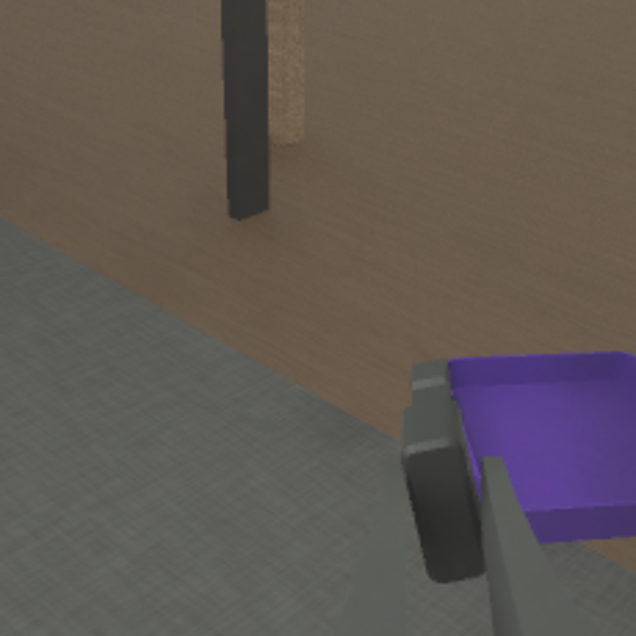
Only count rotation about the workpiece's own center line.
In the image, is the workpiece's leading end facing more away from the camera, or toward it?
Away
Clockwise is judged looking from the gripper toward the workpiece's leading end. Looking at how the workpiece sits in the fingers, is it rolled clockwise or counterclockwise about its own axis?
Counterclockwise
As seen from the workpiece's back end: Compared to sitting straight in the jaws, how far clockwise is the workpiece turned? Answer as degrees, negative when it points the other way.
-12
